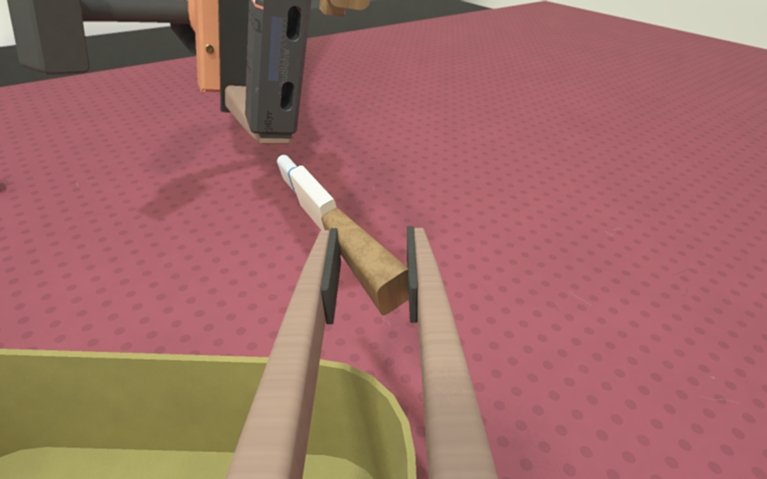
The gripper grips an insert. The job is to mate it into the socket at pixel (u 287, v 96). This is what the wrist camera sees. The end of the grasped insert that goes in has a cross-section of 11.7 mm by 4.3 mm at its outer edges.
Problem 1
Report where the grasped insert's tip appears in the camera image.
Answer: (285, 167)
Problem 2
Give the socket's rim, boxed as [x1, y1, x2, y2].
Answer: [280, 82, 294, 110]
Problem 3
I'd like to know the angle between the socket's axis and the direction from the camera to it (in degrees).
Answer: 27
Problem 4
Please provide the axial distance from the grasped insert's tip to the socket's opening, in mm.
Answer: 38.6
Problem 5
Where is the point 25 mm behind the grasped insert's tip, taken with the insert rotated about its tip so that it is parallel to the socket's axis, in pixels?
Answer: (302, 208)
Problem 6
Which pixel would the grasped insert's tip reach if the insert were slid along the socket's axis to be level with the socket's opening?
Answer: (264, 118)
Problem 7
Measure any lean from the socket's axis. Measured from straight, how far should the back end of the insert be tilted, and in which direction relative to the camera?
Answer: 8°, toward the camera
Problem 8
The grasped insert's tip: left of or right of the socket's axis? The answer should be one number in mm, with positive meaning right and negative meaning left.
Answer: -12.1
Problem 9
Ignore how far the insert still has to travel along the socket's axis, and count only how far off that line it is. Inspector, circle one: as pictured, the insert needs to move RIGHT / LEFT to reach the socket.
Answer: Right
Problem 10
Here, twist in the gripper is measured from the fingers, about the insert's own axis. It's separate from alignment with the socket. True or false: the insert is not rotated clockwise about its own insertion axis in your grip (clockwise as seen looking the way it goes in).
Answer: True
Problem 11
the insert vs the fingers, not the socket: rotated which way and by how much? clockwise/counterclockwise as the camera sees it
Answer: counterclockwise, 4°
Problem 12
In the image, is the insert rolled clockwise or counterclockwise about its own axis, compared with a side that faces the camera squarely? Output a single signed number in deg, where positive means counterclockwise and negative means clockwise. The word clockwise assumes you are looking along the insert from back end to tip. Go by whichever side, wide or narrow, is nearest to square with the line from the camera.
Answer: -17
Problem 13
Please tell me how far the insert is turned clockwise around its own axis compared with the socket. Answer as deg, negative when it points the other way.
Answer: -22
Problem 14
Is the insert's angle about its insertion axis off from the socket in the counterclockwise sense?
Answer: Yes.
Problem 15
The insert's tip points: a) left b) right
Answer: a
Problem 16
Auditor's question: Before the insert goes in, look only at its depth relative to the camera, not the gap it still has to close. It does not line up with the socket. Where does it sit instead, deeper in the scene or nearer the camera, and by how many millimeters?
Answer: Deeper in the scene, 4.8 mm
